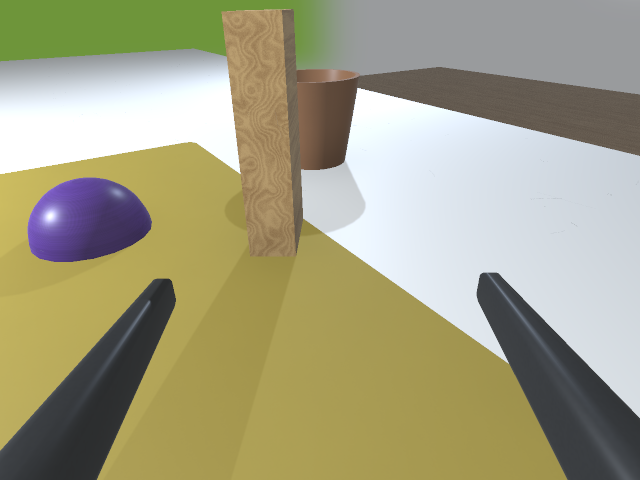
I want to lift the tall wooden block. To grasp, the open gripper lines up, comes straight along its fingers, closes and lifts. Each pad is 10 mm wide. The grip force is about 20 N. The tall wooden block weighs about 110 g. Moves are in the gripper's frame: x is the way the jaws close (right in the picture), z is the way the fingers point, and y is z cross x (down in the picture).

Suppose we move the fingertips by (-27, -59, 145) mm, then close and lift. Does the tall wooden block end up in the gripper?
Yes

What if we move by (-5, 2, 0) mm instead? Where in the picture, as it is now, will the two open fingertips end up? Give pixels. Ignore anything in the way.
(157, 296) and (458, 290)

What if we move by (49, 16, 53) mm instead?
(348, 243) and (555, 239)

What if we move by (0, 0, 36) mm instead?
(205, 229) and (443, 224)

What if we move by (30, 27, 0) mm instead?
(292, 363) and (567, 358)

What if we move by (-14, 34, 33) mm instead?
(180, 315) and (396, 311)

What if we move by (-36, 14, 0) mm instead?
(55, 334) and (340, 329)
